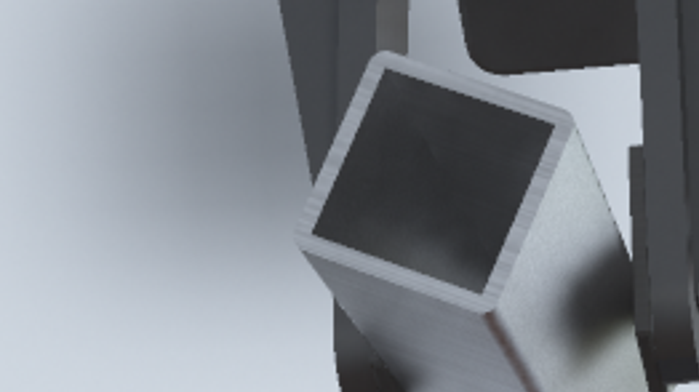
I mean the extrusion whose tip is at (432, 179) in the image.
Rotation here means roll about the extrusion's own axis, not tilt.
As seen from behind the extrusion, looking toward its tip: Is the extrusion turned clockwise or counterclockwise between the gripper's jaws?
Counterclockwise

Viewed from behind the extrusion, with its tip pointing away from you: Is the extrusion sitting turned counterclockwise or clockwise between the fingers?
Counterclockwise

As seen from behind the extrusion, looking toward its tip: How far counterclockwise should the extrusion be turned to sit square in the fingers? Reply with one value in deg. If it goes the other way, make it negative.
-27

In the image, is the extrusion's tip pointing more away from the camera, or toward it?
Toward

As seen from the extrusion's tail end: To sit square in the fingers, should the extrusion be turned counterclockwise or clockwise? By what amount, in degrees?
Clockwise, 27°
